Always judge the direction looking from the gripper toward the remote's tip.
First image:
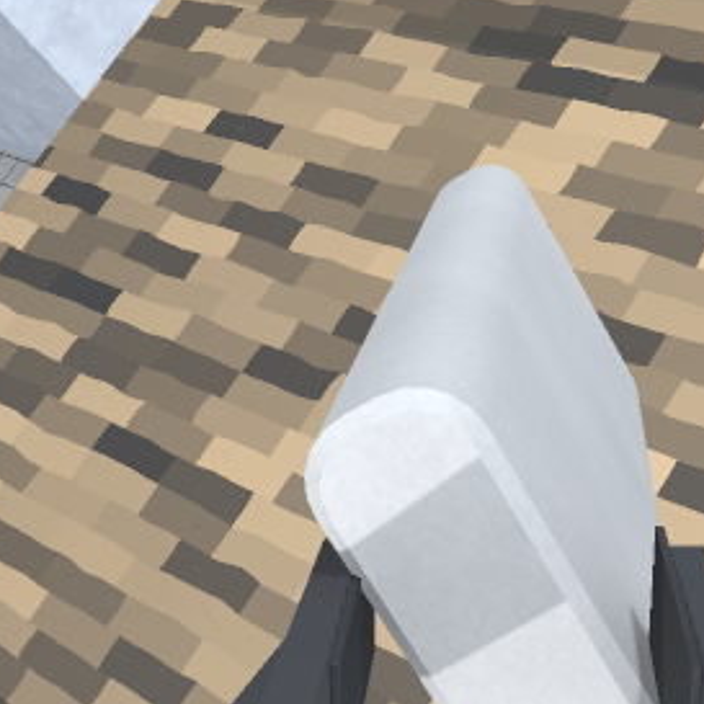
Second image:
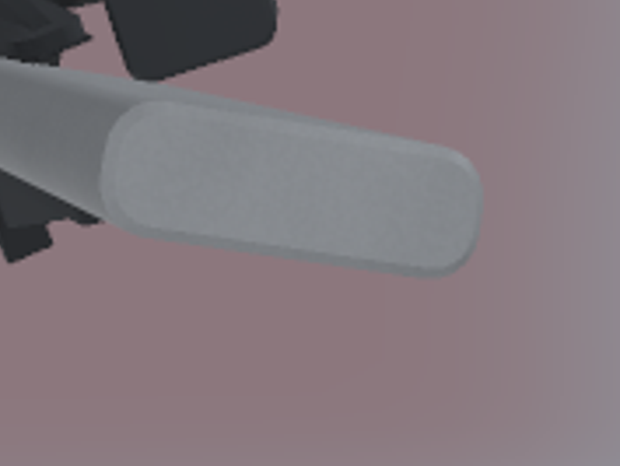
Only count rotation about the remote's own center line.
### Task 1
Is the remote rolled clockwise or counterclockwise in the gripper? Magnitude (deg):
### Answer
Counterclockwise, 31.0°
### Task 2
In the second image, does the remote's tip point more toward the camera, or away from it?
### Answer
Toward
